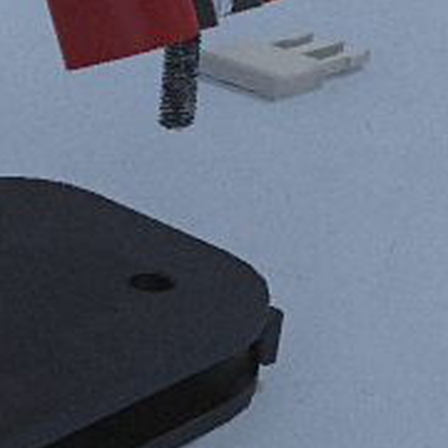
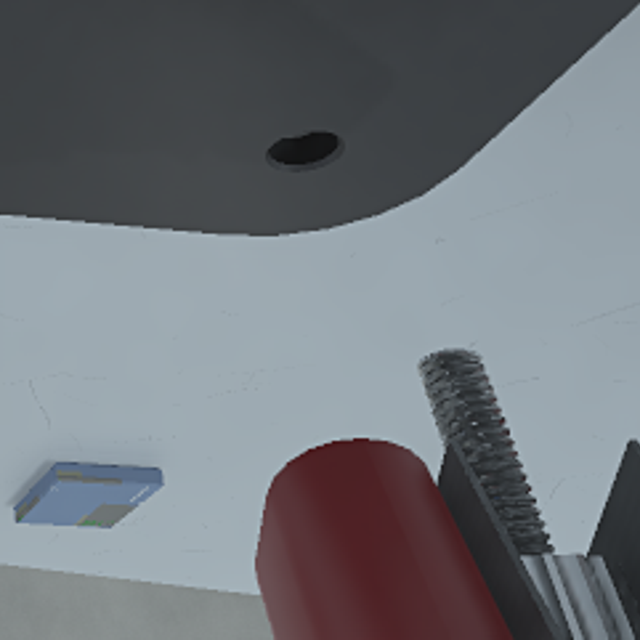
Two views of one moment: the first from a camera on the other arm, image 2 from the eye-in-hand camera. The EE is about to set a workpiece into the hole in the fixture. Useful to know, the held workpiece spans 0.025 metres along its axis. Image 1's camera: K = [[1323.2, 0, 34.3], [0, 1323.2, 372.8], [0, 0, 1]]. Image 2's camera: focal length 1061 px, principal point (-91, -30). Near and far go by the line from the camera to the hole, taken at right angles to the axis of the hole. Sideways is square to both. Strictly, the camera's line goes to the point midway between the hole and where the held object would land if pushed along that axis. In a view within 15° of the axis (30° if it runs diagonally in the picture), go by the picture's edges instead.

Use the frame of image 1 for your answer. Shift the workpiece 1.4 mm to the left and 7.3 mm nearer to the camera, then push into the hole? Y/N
No. Swing the workpiece's rear end 2° to the right, pivoting on its tip. Then make that move, and slide it straight in.
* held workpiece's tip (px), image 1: (176, 124)
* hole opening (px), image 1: (151, 280)
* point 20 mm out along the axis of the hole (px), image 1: (163, 166)
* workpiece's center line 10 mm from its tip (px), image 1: (180, 63)
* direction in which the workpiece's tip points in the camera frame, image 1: [-0.02, 0.87, 0.49]
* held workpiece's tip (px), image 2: (448, 360)
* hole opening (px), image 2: (305, 152)
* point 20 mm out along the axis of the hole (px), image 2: (353, 324)
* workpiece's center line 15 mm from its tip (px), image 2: (509, 531)
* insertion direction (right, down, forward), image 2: [0.00, -0.75, 0.66]
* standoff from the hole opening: 24.5 mm
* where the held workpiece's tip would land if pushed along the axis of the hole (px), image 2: (374, 141)
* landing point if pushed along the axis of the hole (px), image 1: (161, 262)
